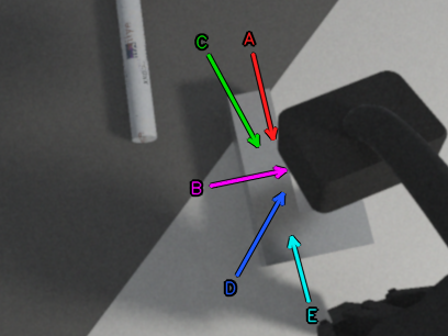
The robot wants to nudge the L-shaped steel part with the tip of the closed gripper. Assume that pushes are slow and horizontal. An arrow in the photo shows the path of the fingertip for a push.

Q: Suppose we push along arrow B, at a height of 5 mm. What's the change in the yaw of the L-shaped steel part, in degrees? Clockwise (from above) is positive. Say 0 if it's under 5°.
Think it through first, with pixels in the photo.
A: The push goes from (211, 185) to (284, 170).
In the photo, it goes mostly right.
The center of mass is at (283, 192).
The push's line passes above the center of mass.
Pushing right, above the center of mass, turns it clockwise.
Answer: 28
